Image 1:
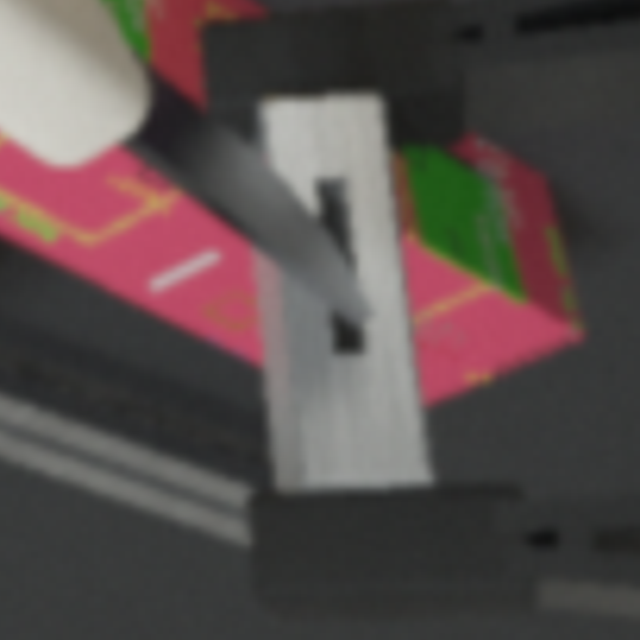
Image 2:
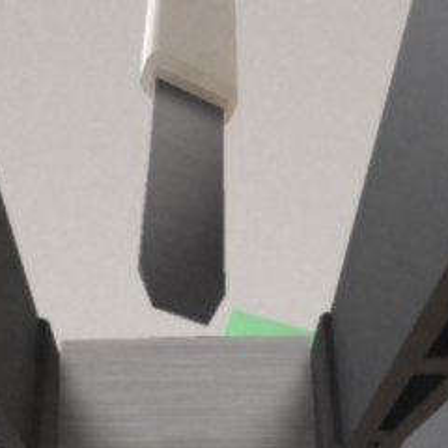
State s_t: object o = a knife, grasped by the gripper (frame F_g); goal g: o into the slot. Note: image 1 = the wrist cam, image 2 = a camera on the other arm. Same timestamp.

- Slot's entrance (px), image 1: (340, 264)
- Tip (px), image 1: (347, 271)
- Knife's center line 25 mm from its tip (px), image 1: (254, 197)
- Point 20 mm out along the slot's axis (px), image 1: (353, 207)
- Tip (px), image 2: (180, 315)
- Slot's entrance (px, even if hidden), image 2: (196, 353)
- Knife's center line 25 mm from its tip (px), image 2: (184, 219)
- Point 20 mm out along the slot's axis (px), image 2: (193, 238)
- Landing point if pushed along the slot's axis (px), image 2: (181, 353)
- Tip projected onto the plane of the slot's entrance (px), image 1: (342, 288)
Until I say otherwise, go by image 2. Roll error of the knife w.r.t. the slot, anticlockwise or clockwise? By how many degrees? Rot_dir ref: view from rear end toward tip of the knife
23° anticlockwise
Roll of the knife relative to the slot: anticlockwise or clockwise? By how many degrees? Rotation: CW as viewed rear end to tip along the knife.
23° anticlockwise
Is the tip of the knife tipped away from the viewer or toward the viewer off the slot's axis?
Toward
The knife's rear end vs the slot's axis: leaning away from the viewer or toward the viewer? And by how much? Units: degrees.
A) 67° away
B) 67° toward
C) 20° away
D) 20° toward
C
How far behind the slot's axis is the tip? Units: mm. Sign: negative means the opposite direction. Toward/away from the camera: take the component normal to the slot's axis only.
0.0
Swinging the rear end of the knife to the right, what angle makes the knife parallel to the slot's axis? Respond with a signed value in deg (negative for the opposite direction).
-2
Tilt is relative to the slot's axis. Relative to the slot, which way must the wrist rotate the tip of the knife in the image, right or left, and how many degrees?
Right, 2 degrees
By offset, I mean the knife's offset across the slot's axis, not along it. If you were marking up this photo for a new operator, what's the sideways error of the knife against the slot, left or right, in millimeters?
Left, 2.3 mm
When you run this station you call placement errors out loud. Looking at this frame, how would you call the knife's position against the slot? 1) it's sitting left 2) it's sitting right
1
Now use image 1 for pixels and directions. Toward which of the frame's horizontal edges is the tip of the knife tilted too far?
Toward the bottom edge
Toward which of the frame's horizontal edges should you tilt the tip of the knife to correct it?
Toward the top edge
